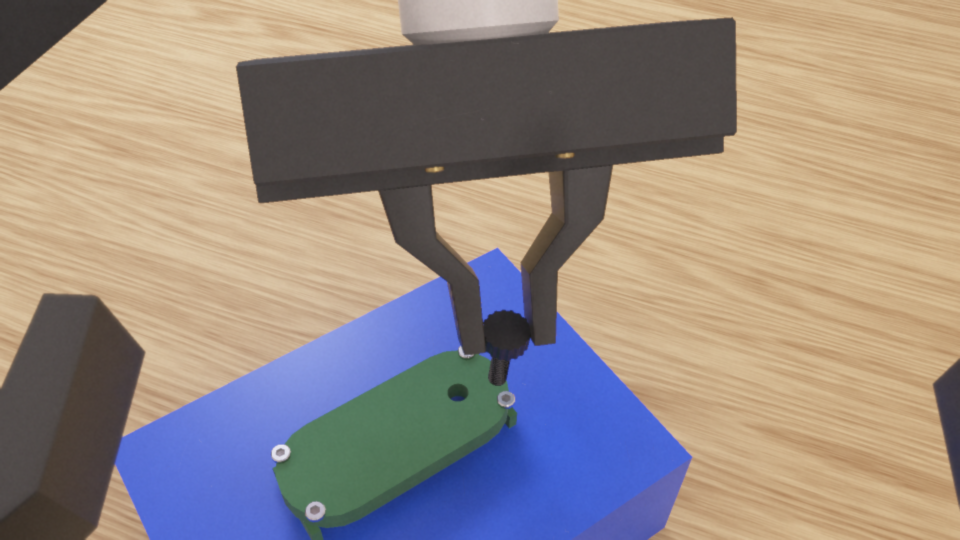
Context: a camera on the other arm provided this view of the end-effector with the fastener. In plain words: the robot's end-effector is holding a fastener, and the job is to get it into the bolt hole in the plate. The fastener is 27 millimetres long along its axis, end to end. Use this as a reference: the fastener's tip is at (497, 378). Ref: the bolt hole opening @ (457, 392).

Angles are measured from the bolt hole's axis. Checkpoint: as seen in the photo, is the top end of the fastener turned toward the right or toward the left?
right

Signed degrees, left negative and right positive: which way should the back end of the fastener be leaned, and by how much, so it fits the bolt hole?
-4°

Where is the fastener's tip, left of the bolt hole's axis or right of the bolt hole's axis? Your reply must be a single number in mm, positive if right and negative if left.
+12.3

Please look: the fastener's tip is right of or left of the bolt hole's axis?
right

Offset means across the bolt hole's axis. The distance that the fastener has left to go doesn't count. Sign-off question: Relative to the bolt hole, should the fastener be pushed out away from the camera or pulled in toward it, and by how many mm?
Out away from the camera, 1.2 mm
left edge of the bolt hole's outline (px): (447, 392)
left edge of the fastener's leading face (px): (487, 377)
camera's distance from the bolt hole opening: 28.6 cm
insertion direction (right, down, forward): [-0.01, 0.65, 0.76]
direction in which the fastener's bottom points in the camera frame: [-0.09, 0.62, 0.78]

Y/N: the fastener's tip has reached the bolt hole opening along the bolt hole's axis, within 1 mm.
no
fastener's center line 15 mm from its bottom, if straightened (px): (498, 350)
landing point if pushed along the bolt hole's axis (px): (496, 396)
